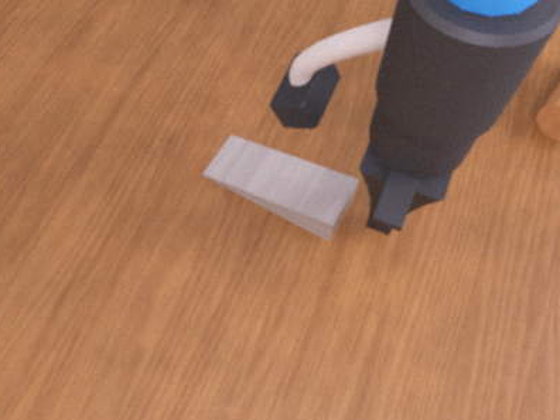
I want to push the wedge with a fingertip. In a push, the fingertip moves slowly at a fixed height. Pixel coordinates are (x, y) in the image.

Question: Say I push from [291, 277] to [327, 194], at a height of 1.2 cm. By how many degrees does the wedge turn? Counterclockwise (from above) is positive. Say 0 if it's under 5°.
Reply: 31
